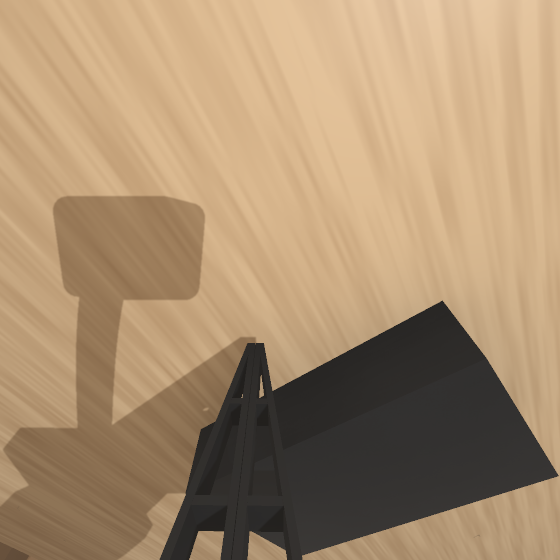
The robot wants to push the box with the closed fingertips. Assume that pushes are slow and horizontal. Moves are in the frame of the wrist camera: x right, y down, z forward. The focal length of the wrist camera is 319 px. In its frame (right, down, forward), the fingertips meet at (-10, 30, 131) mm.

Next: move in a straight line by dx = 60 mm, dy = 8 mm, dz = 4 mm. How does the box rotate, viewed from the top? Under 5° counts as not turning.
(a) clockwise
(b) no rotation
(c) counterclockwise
a
